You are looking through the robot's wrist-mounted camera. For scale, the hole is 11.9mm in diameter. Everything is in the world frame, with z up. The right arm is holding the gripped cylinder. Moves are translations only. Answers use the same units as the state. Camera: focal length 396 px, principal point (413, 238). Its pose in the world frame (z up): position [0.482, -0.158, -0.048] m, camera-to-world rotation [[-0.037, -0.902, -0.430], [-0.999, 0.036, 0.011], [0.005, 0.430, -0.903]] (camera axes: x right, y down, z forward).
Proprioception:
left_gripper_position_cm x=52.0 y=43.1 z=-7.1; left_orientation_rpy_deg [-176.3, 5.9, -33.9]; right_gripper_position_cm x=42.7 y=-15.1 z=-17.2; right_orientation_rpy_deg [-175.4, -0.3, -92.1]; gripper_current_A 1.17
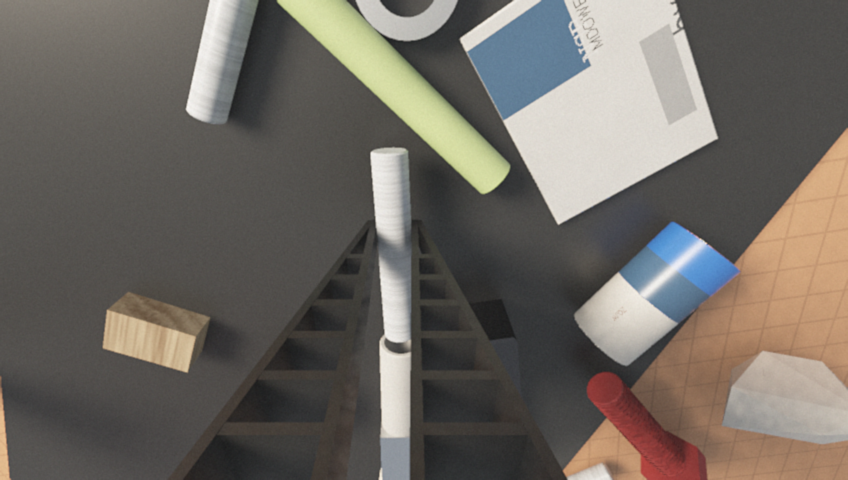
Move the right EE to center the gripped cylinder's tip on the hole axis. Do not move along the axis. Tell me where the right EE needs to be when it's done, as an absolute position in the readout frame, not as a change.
x=42.7 y=-15.1 z=-17.1
